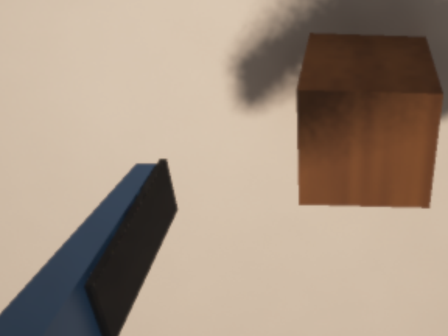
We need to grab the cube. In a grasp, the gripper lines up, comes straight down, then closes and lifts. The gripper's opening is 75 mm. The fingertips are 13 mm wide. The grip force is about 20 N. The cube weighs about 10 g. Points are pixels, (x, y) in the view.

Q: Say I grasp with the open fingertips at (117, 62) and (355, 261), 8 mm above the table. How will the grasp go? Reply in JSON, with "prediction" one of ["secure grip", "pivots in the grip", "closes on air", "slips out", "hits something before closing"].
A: {"prediction": "closes on air"}
